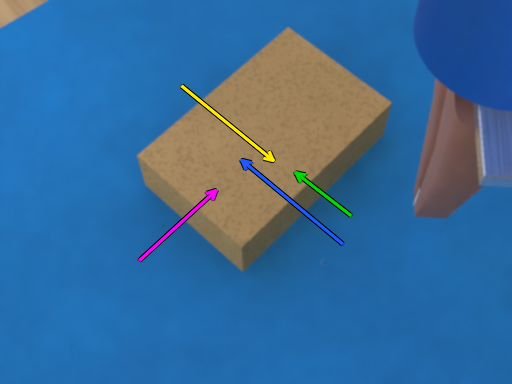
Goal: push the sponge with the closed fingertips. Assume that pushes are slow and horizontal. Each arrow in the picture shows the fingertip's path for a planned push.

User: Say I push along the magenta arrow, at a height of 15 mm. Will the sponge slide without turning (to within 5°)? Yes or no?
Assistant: Yes
